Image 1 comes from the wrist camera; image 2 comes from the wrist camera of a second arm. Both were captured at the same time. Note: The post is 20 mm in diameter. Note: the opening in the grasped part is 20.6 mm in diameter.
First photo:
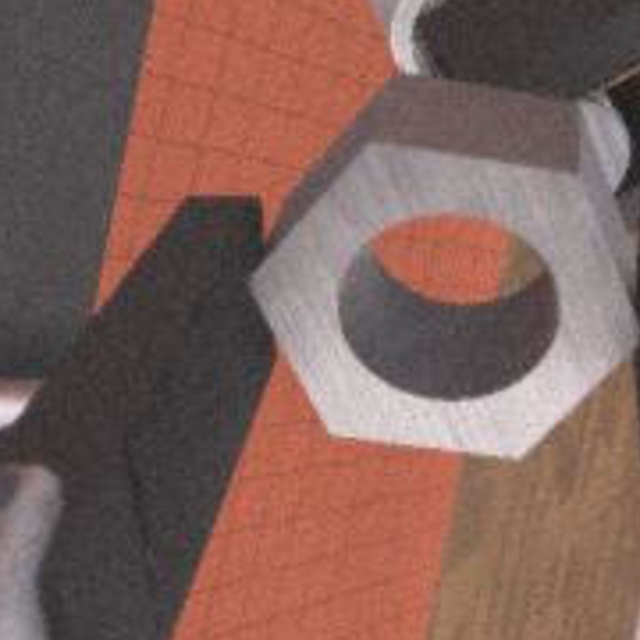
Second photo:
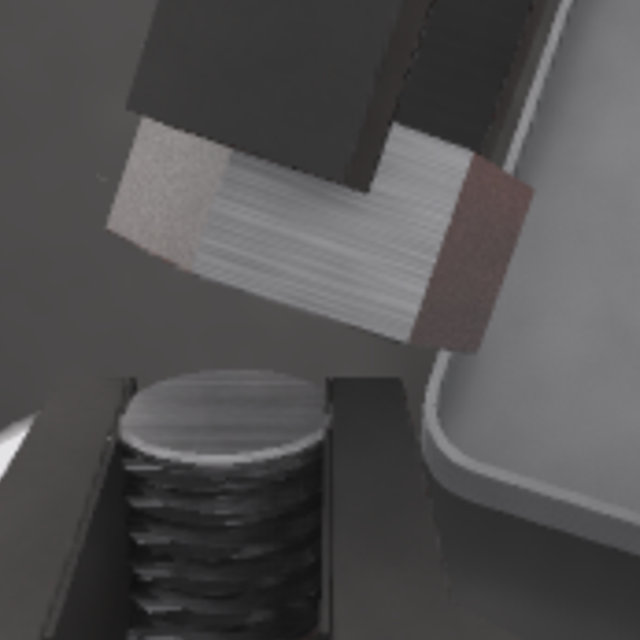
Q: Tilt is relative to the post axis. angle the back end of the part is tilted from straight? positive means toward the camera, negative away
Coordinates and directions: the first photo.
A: +19°
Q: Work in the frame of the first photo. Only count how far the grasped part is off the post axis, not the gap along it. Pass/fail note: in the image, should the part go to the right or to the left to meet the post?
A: To the right
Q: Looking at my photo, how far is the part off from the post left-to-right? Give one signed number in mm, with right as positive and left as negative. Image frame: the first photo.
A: -11.5 mm
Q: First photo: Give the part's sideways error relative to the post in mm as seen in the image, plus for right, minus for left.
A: -11.5 mm
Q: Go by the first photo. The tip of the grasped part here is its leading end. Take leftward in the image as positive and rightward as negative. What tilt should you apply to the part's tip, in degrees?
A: 13°
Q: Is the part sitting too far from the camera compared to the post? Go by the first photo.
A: No
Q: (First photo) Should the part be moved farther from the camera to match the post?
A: Yes
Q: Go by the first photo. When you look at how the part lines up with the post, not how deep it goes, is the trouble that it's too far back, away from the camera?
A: No
